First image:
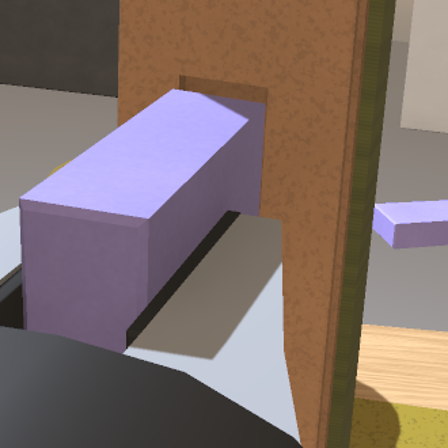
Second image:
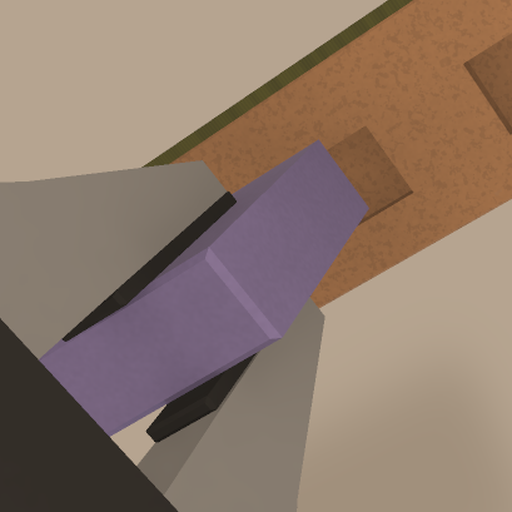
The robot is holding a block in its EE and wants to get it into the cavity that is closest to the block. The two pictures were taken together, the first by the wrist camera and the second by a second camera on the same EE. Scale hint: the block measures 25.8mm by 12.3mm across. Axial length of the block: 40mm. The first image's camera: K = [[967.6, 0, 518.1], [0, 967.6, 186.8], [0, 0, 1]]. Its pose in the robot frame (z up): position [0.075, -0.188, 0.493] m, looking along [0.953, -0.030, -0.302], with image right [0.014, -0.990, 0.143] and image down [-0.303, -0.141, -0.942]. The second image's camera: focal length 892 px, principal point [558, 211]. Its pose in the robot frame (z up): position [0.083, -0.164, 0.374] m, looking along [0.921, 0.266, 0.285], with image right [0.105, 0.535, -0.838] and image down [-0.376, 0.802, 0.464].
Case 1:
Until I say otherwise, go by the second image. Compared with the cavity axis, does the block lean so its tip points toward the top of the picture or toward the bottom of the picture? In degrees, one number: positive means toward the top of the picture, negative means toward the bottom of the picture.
-1
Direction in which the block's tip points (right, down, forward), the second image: [0.04, -0.36, 0.93]
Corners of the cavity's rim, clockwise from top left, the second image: [240, 204], [365, 125], [413, 192], [289, 266]
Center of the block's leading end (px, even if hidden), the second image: [277, 214]
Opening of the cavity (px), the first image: [219, 167]
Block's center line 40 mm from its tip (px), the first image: [83, 328]
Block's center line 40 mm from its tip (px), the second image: [152, 349]
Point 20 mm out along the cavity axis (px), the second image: [277, 249]
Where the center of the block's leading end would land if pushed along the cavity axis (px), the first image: [242, 160]
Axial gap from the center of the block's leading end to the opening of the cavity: 11.9 mm
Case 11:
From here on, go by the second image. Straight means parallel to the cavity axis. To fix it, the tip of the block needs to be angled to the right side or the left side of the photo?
It needs to be angled to the right side.
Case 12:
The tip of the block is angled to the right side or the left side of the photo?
It is angled to the left side.
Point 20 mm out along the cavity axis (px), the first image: [171, 211]
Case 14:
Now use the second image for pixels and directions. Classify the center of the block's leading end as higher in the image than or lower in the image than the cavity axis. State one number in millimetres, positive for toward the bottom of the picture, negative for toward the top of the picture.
-1.9
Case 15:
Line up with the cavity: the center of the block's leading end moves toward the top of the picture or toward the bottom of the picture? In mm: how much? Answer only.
Down, 1.9 mm
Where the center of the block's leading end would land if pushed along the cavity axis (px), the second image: [306, 186]
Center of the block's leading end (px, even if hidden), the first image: [217, 184]
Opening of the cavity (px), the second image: [326, 198]
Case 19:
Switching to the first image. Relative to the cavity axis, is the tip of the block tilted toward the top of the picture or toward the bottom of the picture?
Up
